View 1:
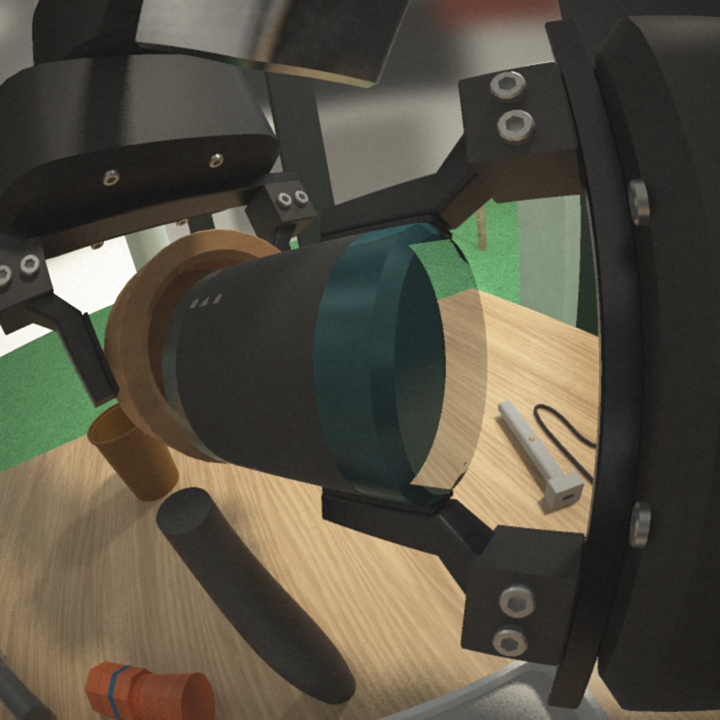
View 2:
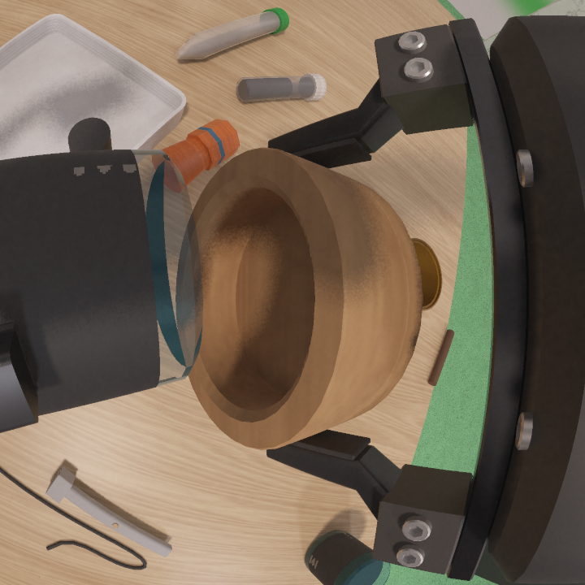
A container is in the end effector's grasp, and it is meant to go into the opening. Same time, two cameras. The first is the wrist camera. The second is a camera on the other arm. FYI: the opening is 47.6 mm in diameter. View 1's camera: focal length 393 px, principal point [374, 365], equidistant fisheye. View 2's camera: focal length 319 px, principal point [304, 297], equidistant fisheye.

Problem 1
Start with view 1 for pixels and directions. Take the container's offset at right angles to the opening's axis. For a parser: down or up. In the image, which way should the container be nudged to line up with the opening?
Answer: up
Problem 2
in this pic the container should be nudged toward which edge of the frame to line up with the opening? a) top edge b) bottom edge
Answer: a
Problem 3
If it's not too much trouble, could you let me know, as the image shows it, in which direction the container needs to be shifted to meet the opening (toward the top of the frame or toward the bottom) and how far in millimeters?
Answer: Toward the top of the frame, 5 mm
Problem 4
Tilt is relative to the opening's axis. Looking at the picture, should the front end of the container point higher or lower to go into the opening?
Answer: lower
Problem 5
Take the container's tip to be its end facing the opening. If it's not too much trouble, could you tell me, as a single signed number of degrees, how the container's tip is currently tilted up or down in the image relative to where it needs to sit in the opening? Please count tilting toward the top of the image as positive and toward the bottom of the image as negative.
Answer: +2°
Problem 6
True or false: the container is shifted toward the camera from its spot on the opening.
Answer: True
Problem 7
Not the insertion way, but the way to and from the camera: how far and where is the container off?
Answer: 5 mm too close to the camera
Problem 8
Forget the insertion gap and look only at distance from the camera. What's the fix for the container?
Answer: Move it away from the camera.
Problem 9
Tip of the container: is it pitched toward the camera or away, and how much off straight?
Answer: Toward, 10°
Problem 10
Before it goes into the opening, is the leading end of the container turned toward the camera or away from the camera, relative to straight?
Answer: toward
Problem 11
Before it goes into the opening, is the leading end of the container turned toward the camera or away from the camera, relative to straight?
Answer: toward
